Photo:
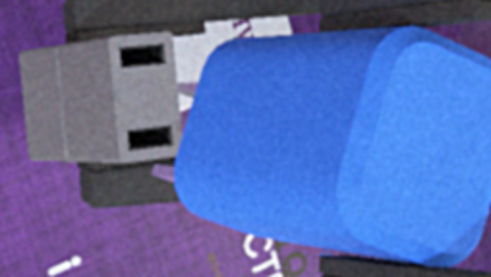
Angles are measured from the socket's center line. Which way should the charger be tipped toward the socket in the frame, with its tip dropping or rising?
dropping
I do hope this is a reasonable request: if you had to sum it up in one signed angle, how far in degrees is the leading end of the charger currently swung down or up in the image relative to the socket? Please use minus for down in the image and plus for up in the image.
+2°
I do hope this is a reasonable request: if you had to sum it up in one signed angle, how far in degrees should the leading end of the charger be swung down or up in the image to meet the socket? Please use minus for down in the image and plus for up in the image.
-2°
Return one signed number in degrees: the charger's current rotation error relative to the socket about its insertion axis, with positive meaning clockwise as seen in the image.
24
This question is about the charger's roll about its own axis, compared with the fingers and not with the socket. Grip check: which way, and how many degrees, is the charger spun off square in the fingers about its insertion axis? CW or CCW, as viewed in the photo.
CW 18°
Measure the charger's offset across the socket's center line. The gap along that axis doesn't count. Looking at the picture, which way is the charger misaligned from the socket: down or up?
Down
